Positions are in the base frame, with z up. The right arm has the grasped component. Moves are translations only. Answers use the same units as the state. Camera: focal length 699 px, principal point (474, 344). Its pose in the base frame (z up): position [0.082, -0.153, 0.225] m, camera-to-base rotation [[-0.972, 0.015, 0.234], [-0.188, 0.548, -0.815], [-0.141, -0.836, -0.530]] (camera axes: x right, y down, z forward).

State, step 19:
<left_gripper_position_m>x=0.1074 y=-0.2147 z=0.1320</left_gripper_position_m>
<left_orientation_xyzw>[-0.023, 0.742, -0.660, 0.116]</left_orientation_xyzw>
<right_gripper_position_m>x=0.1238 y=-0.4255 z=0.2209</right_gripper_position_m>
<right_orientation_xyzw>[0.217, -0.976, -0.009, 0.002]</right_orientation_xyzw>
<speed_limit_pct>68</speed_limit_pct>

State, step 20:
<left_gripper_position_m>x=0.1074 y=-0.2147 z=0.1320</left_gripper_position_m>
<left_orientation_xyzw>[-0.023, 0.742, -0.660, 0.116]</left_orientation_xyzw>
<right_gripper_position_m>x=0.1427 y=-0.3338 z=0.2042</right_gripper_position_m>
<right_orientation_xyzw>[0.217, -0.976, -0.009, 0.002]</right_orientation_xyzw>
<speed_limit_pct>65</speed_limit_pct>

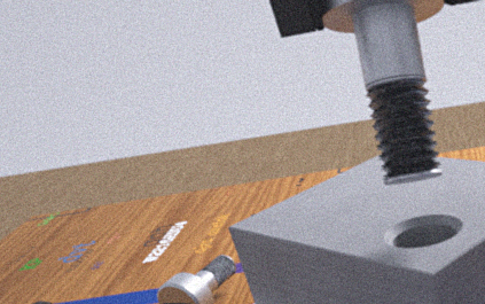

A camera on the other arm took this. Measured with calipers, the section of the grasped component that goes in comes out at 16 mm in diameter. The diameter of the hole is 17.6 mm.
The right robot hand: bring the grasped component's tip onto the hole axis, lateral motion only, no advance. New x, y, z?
x=0.1431 y=-0.3349 z=0.2042

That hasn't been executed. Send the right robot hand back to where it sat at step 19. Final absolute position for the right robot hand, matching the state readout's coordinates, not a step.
x=0.1238 y=-0.4255 z=0.2209

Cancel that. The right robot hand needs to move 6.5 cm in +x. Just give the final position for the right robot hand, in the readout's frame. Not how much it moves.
x=0.2077 y=-0.3338 z=0.2042

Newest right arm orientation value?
[0.217, -0.976, -0.009, 0.002]
